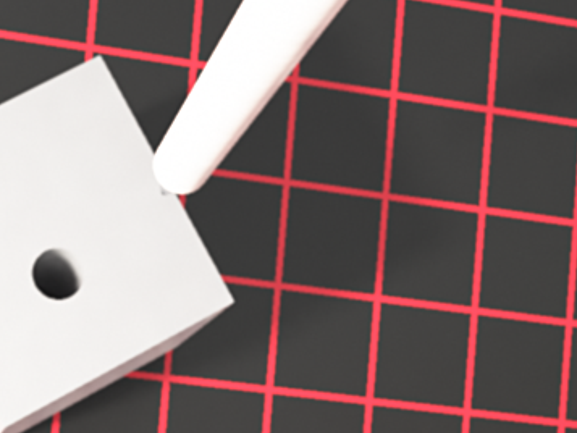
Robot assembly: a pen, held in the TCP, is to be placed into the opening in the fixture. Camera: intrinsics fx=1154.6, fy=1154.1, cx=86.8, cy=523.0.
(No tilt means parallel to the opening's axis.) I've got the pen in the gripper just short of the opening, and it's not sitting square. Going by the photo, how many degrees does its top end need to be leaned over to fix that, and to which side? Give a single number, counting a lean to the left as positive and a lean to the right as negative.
-2°
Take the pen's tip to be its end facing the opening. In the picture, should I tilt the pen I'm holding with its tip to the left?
Yes
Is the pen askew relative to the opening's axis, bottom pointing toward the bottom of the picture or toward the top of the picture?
up
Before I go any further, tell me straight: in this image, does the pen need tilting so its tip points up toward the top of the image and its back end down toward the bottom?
No
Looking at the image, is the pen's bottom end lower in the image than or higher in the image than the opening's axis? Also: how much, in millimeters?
higher, 15.2 mm
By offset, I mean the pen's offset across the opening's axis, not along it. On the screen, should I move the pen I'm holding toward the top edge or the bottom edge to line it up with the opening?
bottom
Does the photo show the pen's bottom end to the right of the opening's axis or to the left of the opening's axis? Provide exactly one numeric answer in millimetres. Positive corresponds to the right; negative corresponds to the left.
21.1
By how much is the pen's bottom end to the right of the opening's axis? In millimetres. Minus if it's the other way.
21.1
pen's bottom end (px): (163, 192)
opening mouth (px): (57, 274)
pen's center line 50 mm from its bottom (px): (214, 116)
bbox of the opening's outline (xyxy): [31, 247, 83, 300]
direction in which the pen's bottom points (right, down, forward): [-0.11, -0.03, 0.99]
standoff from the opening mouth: 13.1 mm
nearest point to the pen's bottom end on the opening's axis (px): (65, 259)
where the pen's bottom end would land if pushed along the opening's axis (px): (151, 210)
